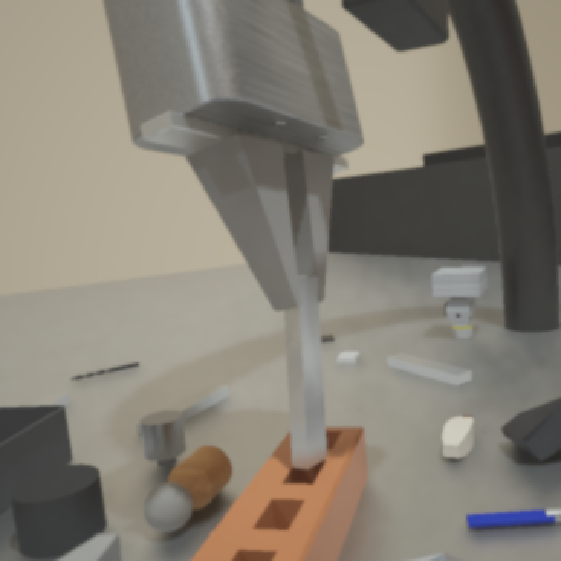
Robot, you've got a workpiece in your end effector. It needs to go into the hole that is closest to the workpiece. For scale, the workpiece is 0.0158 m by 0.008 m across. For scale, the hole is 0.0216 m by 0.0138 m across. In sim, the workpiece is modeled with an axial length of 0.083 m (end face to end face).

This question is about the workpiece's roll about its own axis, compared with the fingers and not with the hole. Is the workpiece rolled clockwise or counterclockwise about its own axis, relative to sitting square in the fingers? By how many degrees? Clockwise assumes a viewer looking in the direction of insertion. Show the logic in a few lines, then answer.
Across its bottom, its midline runs from [303, 462] to [316, 464]
Square in the fingers, that would run from [303, 462] to [316, 464]
So it's rolled about 0°
Answer: 0 degrees

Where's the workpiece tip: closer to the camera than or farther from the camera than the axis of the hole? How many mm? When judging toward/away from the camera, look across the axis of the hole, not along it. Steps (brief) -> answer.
Bottom at [310, 463], hole at [304, 471]
Gap along the axis ≈ 1.6 mm
Pushed straight in, it lands at [310, 466]
Its miss has a component of 4.2 px farther from the camera
Scale that way ≈ 1.01 px/mm
Offset = 4.2 / 1.01 = 4.2 mm
Answer: Farther, 4.2 mm

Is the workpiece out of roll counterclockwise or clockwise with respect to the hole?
Clockwise

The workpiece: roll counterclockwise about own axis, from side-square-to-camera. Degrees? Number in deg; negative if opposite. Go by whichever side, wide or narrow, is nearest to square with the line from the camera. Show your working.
Across its bottom, its midline runs from [303, 462] to [316, 464]
Square to the camera, that would run from [302, 464] to [317, 463]
So it's rolled about 33° clockwise
Answer: -33

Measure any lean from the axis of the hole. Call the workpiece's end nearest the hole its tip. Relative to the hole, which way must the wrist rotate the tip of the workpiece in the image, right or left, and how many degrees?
Right, 2 degrees

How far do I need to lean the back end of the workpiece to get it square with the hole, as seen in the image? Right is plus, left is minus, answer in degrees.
-2°

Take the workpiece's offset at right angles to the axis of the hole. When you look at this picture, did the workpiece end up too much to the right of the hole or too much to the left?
right

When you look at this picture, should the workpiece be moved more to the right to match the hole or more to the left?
left

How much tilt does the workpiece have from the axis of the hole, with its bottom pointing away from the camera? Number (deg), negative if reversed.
-5
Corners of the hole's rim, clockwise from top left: [296, 460], [326, 461], [313, 484], [281, 483]
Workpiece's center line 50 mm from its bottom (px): [304, 351]
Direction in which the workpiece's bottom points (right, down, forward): [0.05, 1.00, 0.04]
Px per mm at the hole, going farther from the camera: 1.0
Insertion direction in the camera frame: [0.08, 0.99, 0.14]
